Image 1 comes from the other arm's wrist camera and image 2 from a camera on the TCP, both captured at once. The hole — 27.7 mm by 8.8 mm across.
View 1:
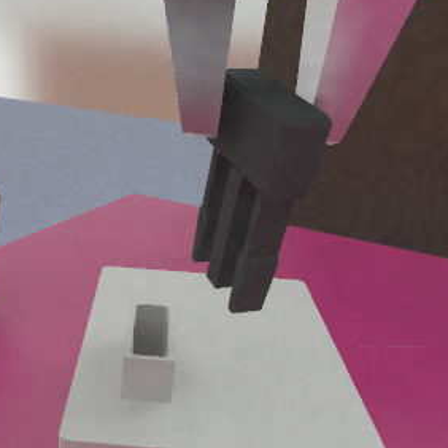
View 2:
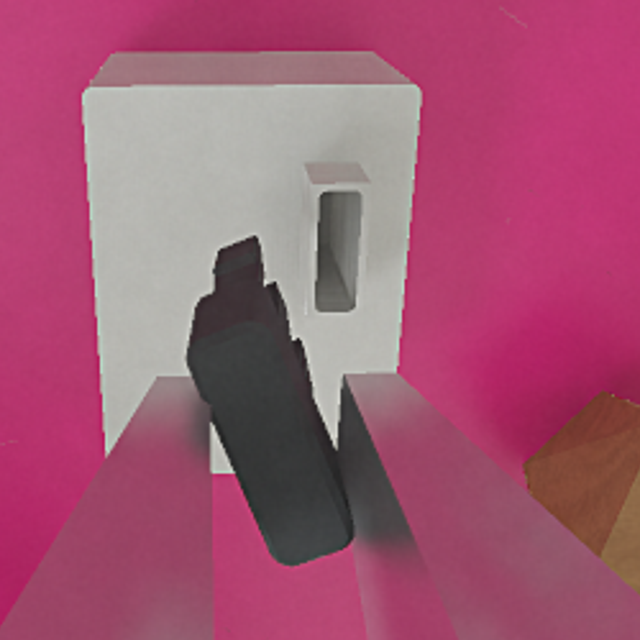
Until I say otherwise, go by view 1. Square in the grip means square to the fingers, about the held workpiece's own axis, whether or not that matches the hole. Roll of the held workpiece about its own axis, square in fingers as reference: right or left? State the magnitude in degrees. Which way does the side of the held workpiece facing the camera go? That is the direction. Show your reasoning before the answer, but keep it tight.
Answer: Across its tip, its midline runs from (210, 283) to (239, 280)
Square in the fingers, that would run from (208, 280) to (240, 284)
So it's rolled about 22° right
Answer: 22 degrees right
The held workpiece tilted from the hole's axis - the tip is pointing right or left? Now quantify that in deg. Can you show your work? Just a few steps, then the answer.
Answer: Tip at (224, 282)
30 mm back along its center line: (254, 163)
If it were straight, that would be at (243, 154)
The difference has a component of 10.6 px right
At about 4.75 px/mm, that's 10.6 / 4.75 = 2.2 mm
Its rear end leans asin(2.2 / 30) = 4° that way, so its tip points left
Answer: 4 degrees left
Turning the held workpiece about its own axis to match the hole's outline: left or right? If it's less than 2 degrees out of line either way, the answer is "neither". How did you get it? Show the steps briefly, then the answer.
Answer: Across its tip, its midline runs from (210, 283) to (239, 280)
Matched to the hole, that would run from (208, 280) to (240, 284)
So it's rolled about 23° right
Answer: Left
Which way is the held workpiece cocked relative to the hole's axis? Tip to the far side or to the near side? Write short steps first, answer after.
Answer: If it were straight, the held workpiece would be seen about 68° from end-on
It's seen about 58° from end-on
Its rear end leans 68 - 58 = 10° to the near side, so its tip points to the far side
Answer: Far side
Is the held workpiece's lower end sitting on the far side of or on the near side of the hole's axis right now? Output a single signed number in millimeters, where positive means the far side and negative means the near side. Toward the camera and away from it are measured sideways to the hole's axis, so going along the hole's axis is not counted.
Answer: 3.7
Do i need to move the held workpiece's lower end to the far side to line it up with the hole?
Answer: No
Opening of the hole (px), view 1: (151, 328)
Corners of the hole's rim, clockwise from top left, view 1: (136, 303), (168, 306), (168, 357), (130, 354)
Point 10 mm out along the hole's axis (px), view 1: (154, 291)
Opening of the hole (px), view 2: (337, 253)
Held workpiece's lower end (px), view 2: (261, 300)
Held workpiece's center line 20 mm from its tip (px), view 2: (264, 351)
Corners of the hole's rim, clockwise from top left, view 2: (319, 191), (363, 190), (355, 311), (314, 312)
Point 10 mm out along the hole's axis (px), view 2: (348, 279)
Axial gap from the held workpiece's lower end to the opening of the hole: 12.7 mm
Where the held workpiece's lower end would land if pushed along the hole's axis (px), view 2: (256, 265)
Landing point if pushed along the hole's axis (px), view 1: (217, 329)
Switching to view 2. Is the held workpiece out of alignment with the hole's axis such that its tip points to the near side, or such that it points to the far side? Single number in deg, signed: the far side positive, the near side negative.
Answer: 11
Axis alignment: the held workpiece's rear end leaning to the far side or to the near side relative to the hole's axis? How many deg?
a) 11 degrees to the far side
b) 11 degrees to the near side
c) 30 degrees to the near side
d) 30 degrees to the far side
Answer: b
